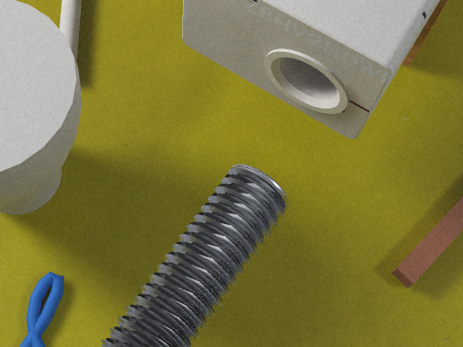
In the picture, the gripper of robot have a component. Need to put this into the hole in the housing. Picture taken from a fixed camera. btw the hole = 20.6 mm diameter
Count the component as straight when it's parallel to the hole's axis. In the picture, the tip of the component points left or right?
right
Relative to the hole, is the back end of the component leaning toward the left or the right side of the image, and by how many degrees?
Toward the left side, 3 degrees
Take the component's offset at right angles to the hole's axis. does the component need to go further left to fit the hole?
yes
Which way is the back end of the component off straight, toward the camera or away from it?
Toward the camera, by 3°.
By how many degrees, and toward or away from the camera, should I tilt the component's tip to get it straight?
3 degrees, toward the camera.
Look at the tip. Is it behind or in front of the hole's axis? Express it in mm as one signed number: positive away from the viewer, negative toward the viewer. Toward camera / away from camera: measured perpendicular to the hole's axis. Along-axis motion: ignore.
-15
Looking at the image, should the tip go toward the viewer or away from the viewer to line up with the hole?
Away
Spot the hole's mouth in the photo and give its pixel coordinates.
[304, 83]
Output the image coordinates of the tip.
[260, 185]
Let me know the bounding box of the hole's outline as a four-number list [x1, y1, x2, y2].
[276, 61, 333, 104]
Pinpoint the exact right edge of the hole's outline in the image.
[332, 100]
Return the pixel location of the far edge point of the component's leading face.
[254, 195]
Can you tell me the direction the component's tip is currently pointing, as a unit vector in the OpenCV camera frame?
[0.59, -0.69, 0.41]
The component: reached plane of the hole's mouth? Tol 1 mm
No
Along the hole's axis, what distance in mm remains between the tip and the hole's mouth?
42 mm
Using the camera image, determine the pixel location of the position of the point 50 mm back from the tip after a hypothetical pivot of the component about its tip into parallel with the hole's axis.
[161, 340]
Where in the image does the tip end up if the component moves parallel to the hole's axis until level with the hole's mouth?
[333, 73]
